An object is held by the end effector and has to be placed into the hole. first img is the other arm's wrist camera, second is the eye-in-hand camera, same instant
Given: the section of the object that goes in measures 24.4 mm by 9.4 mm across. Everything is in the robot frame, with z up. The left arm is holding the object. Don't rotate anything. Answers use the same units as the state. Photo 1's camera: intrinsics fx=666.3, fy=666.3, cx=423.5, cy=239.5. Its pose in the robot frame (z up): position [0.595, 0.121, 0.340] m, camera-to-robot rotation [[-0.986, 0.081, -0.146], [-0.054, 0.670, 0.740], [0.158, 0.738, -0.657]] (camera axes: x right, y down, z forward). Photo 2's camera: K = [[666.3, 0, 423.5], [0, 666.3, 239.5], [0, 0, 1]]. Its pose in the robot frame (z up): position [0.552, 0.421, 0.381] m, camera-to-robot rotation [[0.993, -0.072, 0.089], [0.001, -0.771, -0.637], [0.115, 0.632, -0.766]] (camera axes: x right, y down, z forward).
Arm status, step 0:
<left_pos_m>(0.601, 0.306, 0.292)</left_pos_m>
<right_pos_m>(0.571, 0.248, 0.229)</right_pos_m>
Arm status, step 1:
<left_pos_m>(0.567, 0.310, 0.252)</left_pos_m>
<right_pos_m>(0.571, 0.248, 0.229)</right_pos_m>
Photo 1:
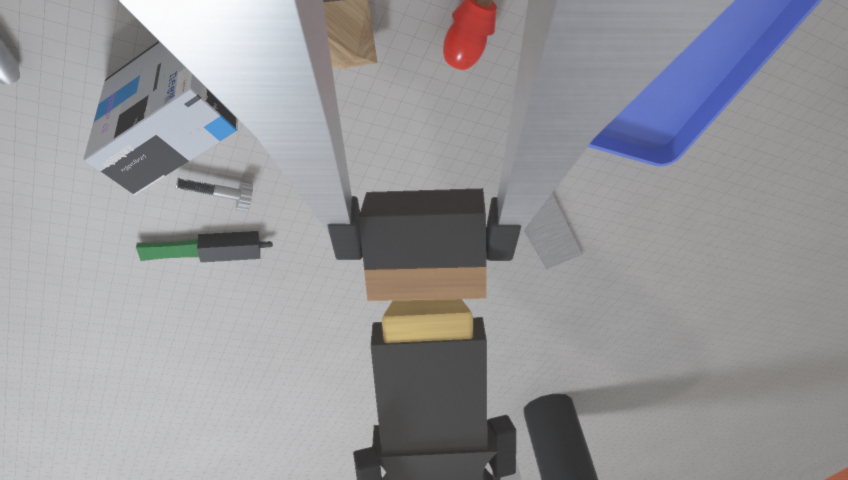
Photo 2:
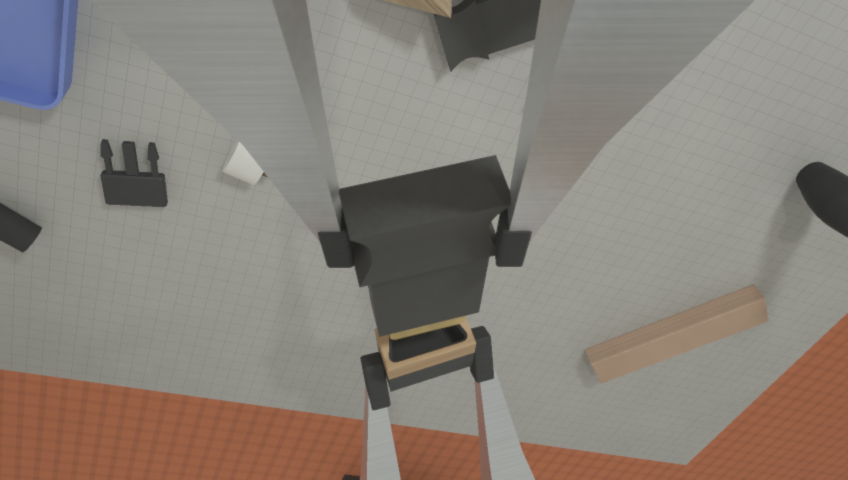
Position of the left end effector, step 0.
(0.601, 0.306, 0.292)

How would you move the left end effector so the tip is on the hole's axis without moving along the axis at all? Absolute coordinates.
(0.567, 0.309, 0.255)
